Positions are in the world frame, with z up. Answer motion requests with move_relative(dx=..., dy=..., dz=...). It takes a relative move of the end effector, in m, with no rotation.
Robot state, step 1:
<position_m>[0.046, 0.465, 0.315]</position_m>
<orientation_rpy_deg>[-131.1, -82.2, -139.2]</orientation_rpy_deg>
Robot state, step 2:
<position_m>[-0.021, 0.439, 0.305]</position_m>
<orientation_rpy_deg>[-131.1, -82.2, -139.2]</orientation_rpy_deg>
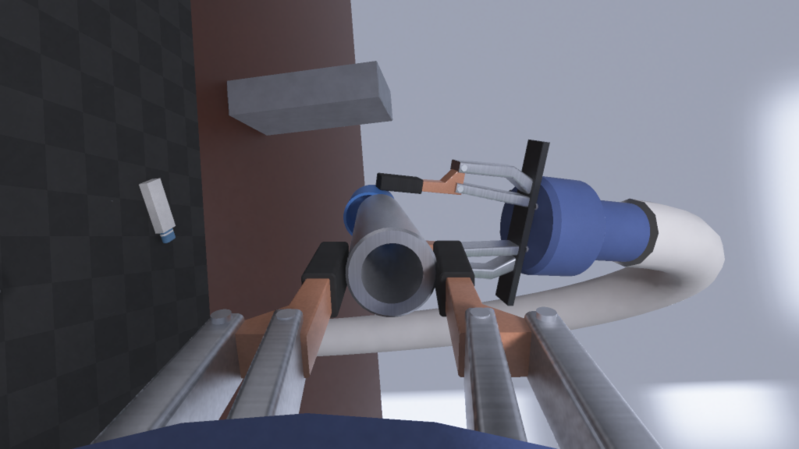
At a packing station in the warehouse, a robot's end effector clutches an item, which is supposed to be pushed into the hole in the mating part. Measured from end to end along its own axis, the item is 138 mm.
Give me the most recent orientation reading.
[-131.1, -82.2, -139.2]

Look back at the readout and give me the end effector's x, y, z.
[-0.021, 0.439, 0.305]

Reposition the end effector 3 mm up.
move_relative(dx=0.000, dy=0.000, dz=0.003)
